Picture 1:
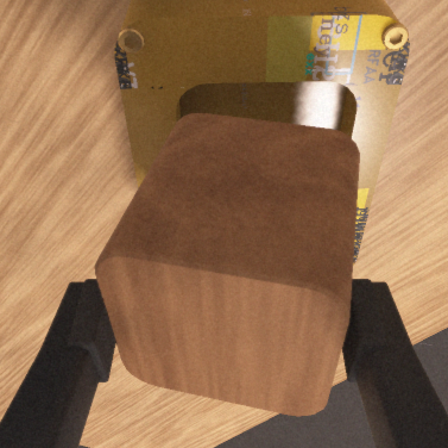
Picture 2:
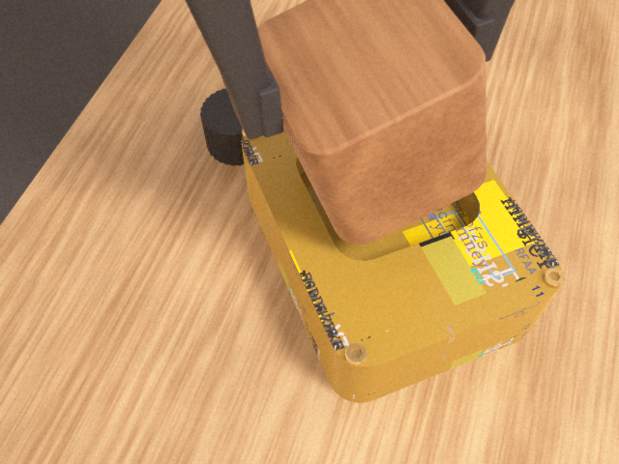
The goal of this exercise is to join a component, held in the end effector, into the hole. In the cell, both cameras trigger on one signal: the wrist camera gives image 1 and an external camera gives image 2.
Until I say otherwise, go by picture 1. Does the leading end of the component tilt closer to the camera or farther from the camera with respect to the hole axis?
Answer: farther
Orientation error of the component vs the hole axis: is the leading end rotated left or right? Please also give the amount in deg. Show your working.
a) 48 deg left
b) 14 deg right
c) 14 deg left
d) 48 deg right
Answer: Leading end at (261, 194)
50 mm back along its center line: (222, 331)
If it were straight, that would be at (276, 336)
The difference has a component of 53.5 px left
At about 4.31 px/mm, that's 53.5 / 4.31 = 12.4 mm
Its rear end leans asin(12.4 / 50) = 14° that way, so its leading end points right
Answer: b
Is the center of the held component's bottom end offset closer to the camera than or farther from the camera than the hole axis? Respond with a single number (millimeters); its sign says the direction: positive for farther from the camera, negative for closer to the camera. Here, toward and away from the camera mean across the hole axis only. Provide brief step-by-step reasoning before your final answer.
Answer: Picture 1: leading end at (261, 194), hole at (264, 159)
Picture 2: leading end at (386, 159), hole at (385, 183)
Let g be the gap along the axis, d the offset away from picture 1's camera, and s the offset to the right in picture 1
s ≈ -2.2 mm
In picture 1 it looks 10.5 mm out along the axis: 0.6 g + 0.8 d + 0.01 s = 10.5
In picture 2 it looks 8.0 mm out along the axis: 0.61 g - 0.61 d + 0.51 s = 8.0
Solving: g = 16.1 mm, d = 1.1 mm
Answer: 1.1
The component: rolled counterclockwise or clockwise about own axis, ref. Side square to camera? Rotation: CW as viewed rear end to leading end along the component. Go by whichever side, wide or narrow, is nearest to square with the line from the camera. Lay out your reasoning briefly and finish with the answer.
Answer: Across its leading end, its midline runs from (180, 182) to (347, 206)
Square to the camera, that would run from (181, 171) to (343, 217)
So it's rolled about 10° counterclockwise
Answer: counterclockwise
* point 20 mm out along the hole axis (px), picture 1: (269, 199)
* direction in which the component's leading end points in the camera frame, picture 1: [0.22, -0.66, 0.71]
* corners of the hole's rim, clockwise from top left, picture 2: (287, 151), (418, 110), (490, 217), (346, 268)
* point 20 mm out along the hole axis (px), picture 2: (391, 147)
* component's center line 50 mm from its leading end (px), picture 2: (361, 59)
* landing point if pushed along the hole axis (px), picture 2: (382, 187)
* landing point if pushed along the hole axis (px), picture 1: (258, 162)
